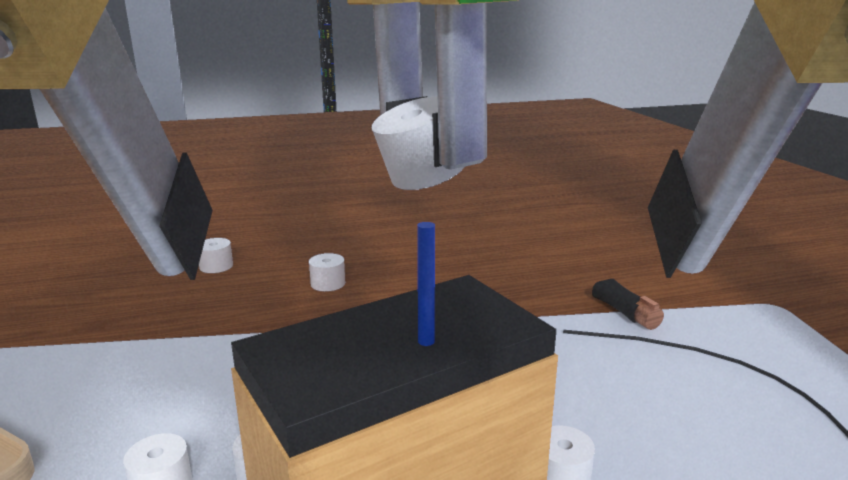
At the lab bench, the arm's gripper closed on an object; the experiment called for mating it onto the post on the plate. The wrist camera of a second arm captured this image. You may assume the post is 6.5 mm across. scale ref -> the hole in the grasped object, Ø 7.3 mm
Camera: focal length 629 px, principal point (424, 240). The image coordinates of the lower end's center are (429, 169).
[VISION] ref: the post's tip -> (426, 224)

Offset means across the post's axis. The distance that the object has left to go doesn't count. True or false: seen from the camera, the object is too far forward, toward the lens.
True

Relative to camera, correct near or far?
Far

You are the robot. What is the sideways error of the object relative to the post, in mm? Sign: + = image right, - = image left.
+1.3 mm

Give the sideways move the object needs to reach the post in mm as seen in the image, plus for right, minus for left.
-1.3 mm

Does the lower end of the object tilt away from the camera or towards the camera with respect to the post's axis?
away

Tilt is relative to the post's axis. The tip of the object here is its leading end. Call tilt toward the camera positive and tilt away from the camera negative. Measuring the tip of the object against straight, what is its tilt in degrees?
-9°

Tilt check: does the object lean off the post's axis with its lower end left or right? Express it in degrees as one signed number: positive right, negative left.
+17

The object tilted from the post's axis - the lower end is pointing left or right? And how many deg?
17° right

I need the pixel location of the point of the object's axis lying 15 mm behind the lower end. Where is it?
(416, 130)

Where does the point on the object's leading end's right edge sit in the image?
(468, 158)

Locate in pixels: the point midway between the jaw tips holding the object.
(431, 154)

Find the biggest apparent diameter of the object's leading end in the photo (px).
80

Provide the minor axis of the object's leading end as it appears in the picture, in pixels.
32

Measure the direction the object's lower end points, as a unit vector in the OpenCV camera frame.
[0.30, 0.82, 0.49]

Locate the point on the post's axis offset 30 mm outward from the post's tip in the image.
(426, 144)

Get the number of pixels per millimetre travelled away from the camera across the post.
1.0

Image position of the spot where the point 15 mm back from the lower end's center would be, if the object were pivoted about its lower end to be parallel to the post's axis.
(429, 126)

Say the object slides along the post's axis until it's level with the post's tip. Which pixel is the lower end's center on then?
(429, 231)

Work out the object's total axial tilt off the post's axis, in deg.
19
